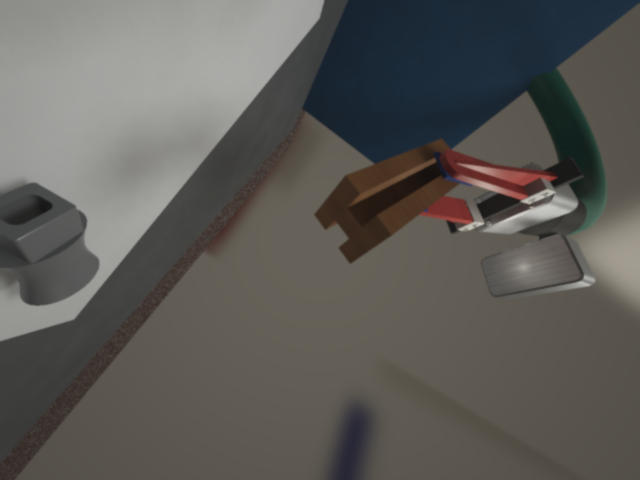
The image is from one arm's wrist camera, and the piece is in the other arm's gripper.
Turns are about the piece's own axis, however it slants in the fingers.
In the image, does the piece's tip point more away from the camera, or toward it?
toward
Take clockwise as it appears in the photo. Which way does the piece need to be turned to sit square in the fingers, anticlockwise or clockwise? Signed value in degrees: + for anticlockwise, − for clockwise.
-4
